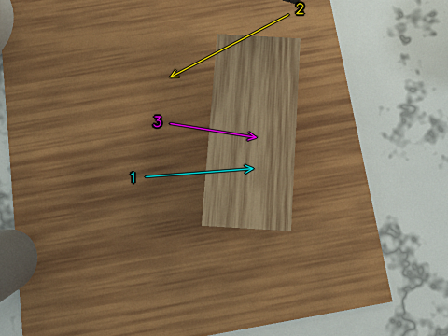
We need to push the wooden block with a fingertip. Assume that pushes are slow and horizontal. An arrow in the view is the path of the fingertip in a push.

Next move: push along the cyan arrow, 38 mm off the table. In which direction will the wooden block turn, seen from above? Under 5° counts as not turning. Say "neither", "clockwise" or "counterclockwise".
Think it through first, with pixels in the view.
The push goes from [145, 176] to [252, 168].
In the view, it goes mostly right.
The center of mass is at [254, 134].
The push's line passes below the center of mass.
Pushing right, below the center of mass, turns it counterclockwise.
Answer: counterclockwise
